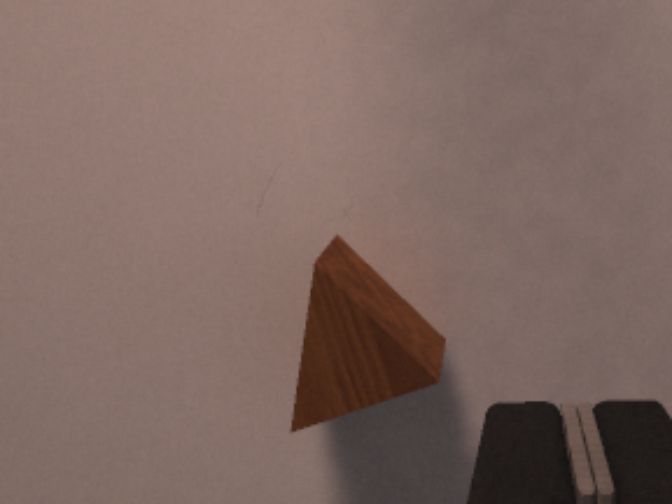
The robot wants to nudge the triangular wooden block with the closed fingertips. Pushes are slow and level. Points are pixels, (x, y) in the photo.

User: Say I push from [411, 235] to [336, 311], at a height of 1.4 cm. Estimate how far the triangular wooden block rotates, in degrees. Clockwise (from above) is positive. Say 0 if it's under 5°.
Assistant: -45
